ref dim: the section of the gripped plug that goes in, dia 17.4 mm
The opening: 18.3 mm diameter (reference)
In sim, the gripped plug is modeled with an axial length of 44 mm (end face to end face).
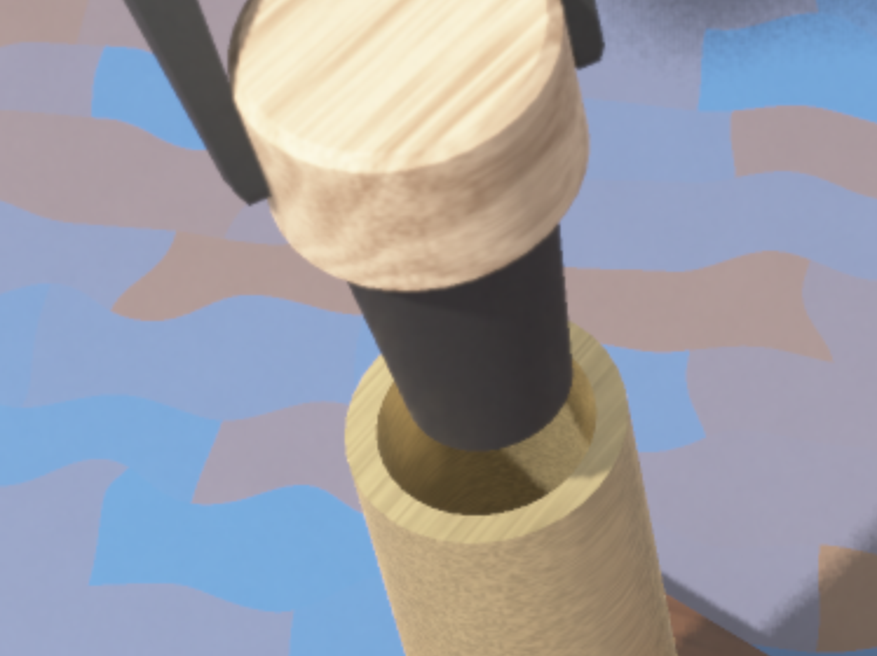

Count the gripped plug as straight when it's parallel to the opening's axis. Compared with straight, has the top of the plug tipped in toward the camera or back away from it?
It has tipped 2 degrees back away from the camera.
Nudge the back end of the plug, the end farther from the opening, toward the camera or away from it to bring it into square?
Toward the camera
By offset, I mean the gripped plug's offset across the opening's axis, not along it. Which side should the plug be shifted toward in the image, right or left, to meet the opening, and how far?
Left, 0.9 mm
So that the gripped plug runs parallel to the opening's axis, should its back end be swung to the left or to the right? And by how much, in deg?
1° right
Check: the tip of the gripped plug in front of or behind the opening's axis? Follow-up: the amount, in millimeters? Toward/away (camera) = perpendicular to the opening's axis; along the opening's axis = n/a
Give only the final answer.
4.8 mm in front
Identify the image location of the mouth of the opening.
(486, 421)
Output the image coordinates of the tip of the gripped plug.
(488, 380)
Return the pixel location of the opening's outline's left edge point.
(378, 448)
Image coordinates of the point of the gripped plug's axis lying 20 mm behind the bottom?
(447, 229)
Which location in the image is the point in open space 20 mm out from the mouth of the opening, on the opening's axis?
(452, 283)
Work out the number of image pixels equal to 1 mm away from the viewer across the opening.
10.0
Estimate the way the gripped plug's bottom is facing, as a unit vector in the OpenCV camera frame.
[0.06, 0.64, 0.76]
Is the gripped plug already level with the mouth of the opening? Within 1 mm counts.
No
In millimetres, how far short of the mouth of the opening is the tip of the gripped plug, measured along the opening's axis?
12.6 mm
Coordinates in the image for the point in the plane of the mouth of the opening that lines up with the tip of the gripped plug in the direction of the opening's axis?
(509, 465)
